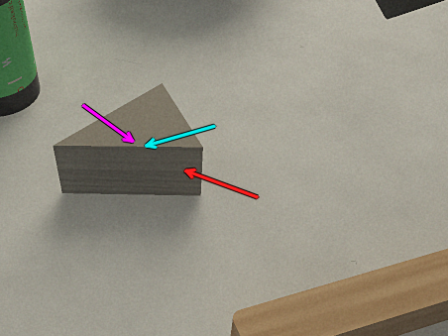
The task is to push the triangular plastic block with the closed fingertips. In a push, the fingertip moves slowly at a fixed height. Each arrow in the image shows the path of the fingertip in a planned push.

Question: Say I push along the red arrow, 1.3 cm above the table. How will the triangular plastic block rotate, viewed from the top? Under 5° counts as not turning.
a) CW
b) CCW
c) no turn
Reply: c
